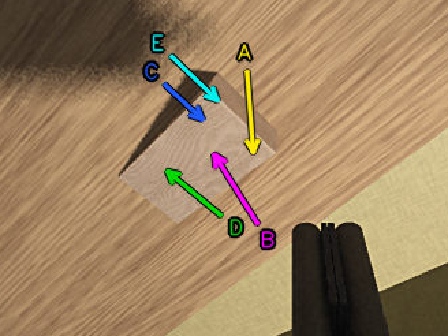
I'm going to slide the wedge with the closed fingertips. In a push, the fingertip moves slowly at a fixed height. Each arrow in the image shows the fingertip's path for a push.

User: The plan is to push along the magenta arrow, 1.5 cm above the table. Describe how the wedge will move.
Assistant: It slides along with almost no turn.
